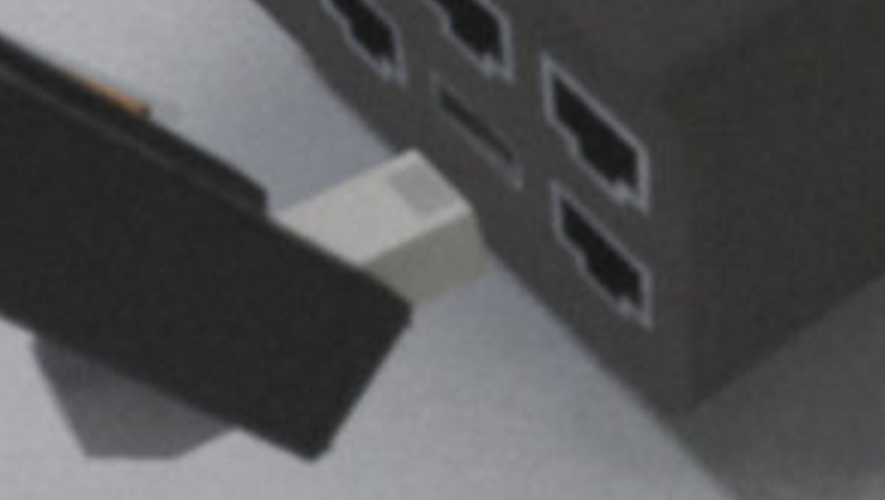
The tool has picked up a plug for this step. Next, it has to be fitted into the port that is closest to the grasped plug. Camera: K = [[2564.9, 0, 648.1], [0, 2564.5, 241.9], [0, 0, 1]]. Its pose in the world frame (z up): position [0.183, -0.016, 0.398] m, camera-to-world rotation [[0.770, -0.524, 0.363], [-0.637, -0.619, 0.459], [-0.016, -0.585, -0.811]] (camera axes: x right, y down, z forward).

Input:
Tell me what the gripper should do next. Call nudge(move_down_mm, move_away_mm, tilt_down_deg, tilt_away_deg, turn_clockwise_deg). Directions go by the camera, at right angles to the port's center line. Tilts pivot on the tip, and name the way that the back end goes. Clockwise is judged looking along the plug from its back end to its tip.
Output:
nudge(1.2, -1.0, 7, -5, 20)

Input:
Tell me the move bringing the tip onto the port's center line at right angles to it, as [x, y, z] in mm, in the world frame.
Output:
[0.0, -1.5, 0.2]

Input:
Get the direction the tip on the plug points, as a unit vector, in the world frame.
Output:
[0.99, -0.15, 0.00]

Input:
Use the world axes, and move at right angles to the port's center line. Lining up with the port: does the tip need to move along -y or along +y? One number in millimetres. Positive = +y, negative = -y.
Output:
-1.5

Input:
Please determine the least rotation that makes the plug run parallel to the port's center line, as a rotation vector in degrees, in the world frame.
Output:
[0, 0, 8]
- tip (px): [453, 209]
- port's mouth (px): [595, 133]
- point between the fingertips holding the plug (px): [285, 315]
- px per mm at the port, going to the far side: 4.3
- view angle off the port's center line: 68°
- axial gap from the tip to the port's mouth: 14.2 mm
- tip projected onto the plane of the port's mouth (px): [584, 124]
